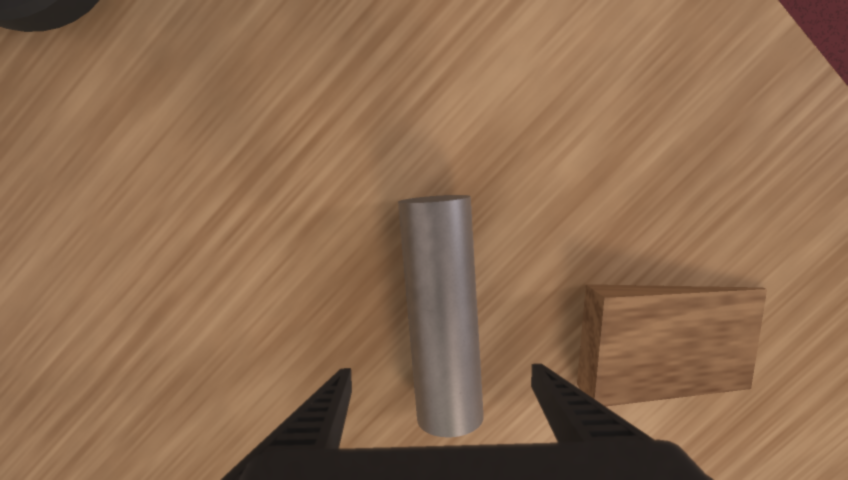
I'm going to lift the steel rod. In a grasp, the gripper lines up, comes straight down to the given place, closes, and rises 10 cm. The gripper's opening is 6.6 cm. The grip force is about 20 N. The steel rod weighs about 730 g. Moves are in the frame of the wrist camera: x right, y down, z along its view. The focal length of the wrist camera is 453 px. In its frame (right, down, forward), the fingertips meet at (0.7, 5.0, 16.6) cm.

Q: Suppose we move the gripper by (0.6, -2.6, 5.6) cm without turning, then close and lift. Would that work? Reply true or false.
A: true
